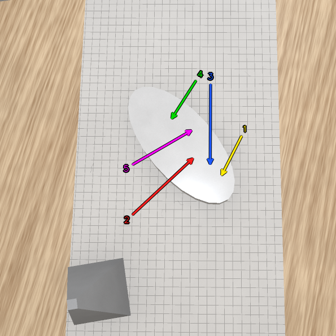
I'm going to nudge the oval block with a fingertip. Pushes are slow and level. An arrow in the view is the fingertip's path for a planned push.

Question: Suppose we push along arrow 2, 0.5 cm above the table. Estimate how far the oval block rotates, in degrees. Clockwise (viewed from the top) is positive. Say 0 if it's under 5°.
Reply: -25
